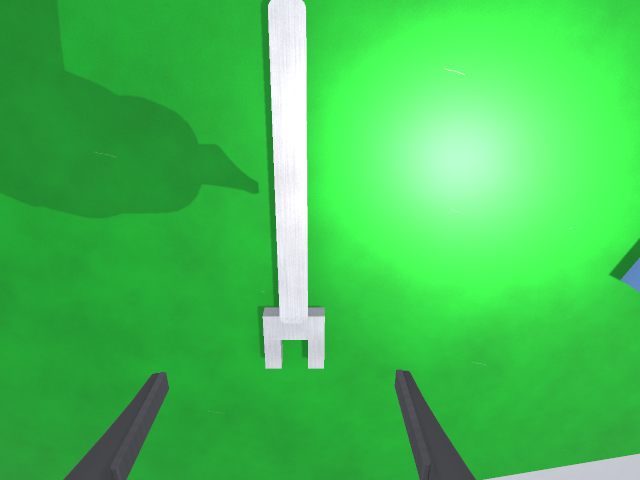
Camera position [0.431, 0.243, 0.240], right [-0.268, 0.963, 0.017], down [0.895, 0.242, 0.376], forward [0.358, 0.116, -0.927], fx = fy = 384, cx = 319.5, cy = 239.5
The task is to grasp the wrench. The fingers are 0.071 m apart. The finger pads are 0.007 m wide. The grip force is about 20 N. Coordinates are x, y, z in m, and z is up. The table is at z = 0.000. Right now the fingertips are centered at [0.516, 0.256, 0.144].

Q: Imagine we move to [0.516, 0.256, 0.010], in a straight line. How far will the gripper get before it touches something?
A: All the way

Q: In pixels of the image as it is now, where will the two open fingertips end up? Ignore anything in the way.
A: [241, 229] and [353, 228]

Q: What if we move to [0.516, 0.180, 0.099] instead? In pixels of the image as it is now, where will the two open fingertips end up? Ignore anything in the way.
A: [13, 261] and [193, 260]

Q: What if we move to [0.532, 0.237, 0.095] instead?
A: [157, 320] and [319, 318]

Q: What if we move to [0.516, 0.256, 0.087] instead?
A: [212, 288] and [369, 287]

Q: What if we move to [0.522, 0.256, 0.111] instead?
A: [195, 332] and [373, 331]
